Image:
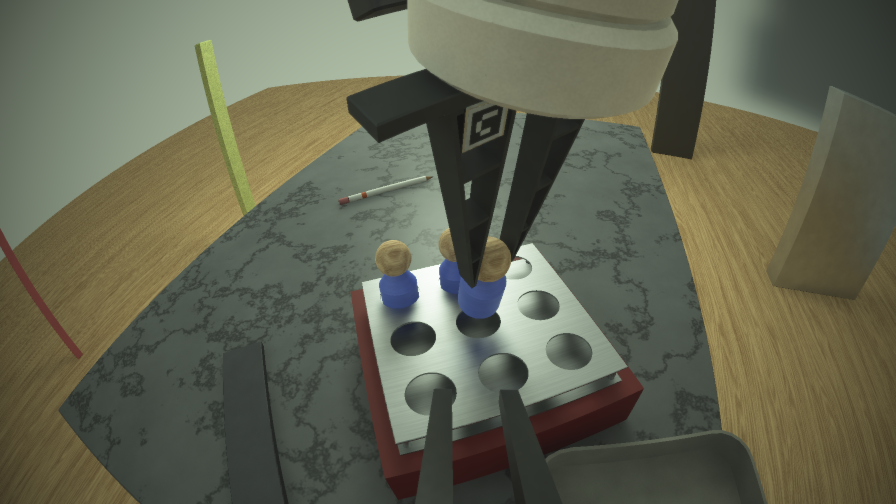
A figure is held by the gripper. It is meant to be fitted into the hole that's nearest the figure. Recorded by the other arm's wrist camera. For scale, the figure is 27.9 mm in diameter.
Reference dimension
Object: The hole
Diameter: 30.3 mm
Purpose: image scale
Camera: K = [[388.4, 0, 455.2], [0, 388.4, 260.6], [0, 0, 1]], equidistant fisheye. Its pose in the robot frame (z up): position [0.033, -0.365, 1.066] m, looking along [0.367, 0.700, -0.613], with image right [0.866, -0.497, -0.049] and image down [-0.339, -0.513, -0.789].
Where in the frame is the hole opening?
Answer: x=478, y=321
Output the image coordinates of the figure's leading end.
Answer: x=478, y=299
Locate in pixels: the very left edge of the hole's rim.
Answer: x=455, y=321
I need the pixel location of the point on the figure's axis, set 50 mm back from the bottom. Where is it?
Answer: x=488, y=257
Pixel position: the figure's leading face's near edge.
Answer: x=478, y=318
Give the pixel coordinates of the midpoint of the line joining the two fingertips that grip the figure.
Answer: x=486, y=268
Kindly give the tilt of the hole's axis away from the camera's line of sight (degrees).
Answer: 43.2 degrees
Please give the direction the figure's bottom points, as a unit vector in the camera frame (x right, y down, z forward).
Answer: [-0.06, 0.54, 0.84]
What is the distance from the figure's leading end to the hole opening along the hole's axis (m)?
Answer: 0.015 m
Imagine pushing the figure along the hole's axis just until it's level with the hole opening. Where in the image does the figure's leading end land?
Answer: x=479, y=315
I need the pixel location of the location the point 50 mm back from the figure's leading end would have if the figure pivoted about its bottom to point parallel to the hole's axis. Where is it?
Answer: x=477, y=236
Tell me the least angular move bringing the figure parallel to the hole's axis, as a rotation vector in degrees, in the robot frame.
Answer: [-20, 4, 0]
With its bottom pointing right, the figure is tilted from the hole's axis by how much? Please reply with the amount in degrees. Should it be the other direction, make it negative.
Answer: -6.6
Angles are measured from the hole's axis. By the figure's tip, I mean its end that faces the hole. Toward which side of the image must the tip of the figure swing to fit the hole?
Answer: Right
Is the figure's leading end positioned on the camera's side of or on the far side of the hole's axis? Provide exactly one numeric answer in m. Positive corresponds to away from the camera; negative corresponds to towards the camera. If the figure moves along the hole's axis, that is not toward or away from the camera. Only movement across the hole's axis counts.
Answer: 0.005
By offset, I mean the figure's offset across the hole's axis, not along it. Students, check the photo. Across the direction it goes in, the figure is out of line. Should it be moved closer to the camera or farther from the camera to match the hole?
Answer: Closer
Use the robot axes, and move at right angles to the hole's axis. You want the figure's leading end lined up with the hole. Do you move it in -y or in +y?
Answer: -y
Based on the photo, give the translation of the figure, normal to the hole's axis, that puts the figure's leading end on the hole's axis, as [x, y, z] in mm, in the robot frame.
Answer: [-3.2, -4.2, 0.0]
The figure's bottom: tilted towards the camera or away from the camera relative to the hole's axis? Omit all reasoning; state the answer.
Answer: Away
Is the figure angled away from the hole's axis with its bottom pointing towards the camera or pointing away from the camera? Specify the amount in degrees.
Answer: Away, 19.1 degrees
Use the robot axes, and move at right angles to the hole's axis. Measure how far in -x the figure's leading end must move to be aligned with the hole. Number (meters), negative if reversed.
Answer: 0.003
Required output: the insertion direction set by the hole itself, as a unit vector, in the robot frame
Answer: [0.00, 0.00, -1.00]
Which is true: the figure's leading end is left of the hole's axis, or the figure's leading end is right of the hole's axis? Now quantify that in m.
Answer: Right, 0.001 m
